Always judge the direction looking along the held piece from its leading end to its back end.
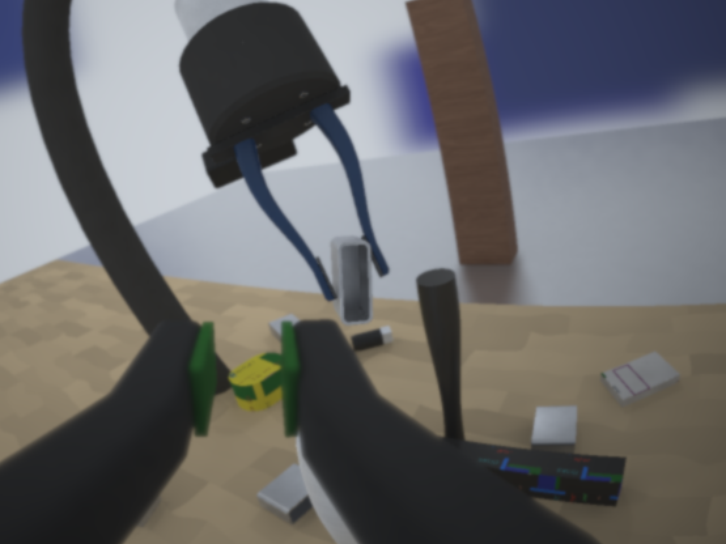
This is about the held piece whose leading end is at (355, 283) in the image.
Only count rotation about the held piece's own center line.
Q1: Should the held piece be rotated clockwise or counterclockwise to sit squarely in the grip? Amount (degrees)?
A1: Counterclockwise, 21°

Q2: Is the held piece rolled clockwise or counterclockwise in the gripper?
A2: Clockwise
